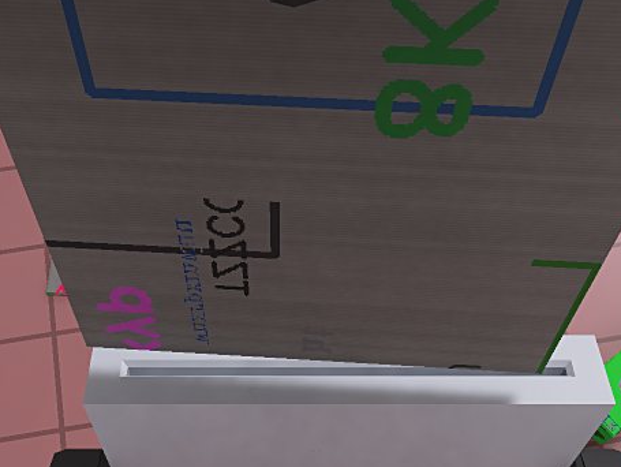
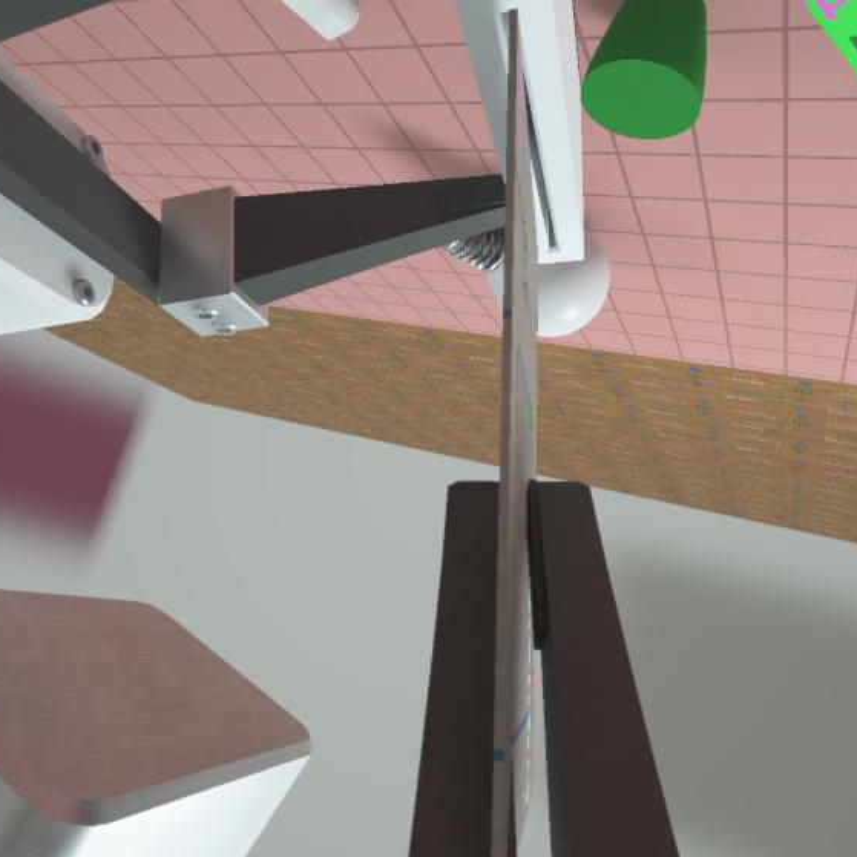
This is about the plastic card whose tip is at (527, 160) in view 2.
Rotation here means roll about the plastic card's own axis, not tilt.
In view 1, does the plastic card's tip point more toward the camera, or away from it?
Away

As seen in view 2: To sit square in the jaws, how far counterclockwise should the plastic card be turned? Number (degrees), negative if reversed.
-8

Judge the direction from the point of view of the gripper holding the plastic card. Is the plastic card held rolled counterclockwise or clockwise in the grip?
Counterclockwise

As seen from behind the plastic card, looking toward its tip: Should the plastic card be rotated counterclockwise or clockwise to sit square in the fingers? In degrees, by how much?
Clockwise, 8°

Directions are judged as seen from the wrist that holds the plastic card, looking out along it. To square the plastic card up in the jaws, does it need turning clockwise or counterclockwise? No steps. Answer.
Clockwise
